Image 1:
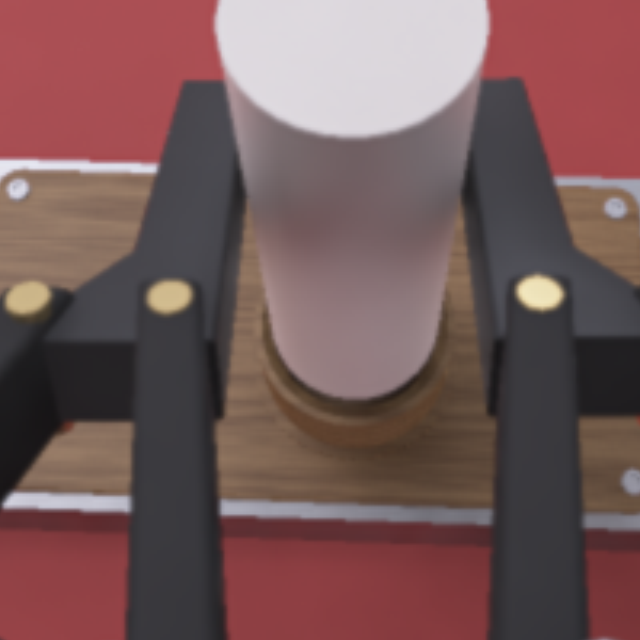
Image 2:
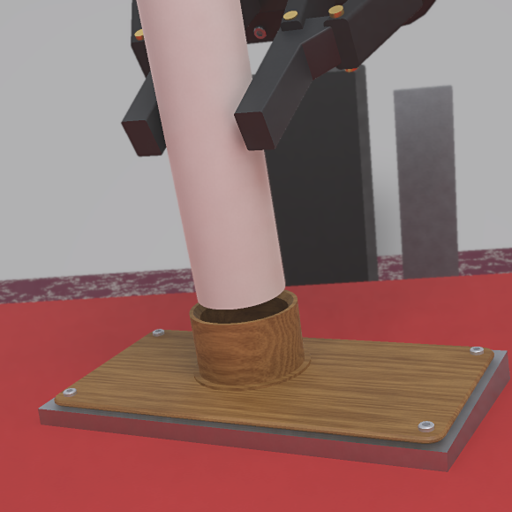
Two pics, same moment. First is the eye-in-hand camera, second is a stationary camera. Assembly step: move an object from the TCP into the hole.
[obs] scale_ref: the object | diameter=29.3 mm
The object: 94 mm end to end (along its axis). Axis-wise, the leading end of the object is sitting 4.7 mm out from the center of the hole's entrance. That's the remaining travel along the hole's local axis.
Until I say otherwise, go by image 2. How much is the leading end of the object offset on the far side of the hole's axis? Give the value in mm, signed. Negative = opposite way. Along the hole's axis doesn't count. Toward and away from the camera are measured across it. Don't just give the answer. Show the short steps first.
Image 2: tip at (241, 291), hole at (243, 305)
Image 1: tip at (354, 316), hole at (355, 323)
Let g be the gap along the axis, d the offset away from image 2's camera, and s the offset to the right in image 2
s ≈ 0.0 mm
In image 2 it looks 4.5 mm out along the axis: 0.95 g + 0.32 d = 4.5
In image 1 it looks 1.2 mm out along the axis: 0.28 g - 0.85 d - 0.45 s = 1.2
Solving: g = 4.7 mm, d = 0.1 mm
Final answer: 0.1
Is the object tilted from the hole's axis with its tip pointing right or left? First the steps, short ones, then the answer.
Tip at (241, 291)
50 mm back along its center line: (214, 140)
If it were straight, that would be at (218, 138)
The difference has a component of 4.8 px left
At about 3.25 px/mm, that's 4.8 / 3.25 = 1.5 mm
Its tail end leans asin(1.5 / 50) = 2° that way, so its tip points right
Final answer: right
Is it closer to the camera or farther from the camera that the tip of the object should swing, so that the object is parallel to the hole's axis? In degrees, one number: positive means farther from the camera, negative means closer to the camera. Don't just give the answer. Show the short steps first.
If it were straight, the object would be seen about 72° from end-on
It's seen about 70° from end-on
Its tail end leans 72 - 70 = 2° closer to the camera, so its tip points farther from the camera
Final answer: -2
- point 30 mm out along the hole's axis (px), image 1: (354, 269)
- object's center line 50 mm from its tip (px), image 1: (353, 193)
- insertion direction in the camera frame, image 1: [0.00, 0.45, 0.89]
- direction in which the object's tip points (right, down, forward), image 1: [0.00, 0.50, 0.86]
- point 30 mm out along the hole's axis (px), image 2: (230, 216)
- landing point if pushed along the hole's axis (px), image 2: (243, 305)
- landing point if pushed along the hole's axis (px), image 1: (355, 323)
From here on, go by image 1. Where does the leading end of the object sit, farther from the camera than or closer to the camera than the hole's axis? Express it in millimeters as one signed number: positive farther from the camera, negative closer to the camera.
-0.1
